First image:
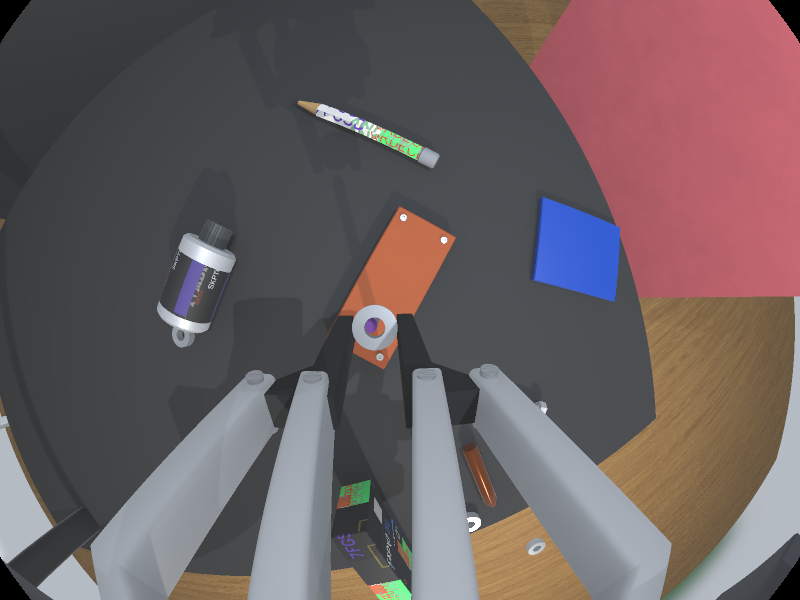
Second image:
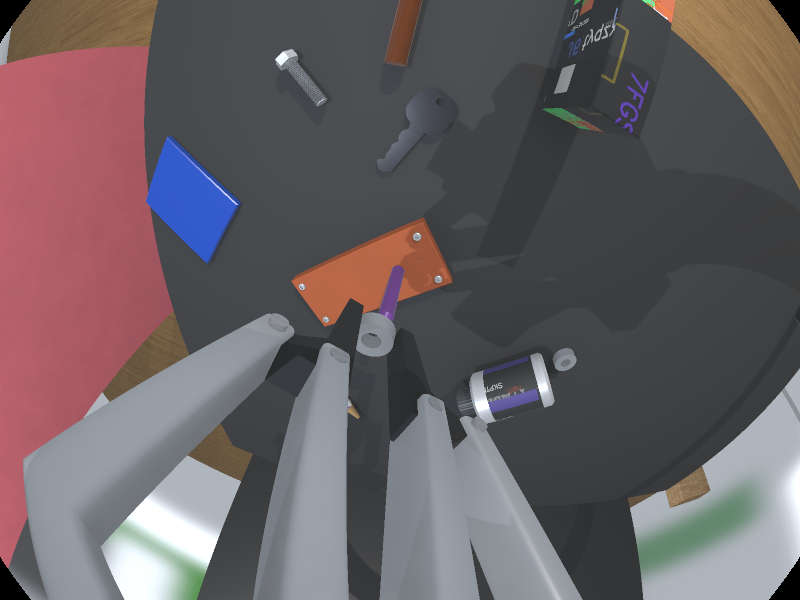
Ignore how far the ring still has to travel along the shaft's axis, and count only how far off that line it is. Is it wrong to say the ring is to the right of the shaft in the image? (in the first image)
No
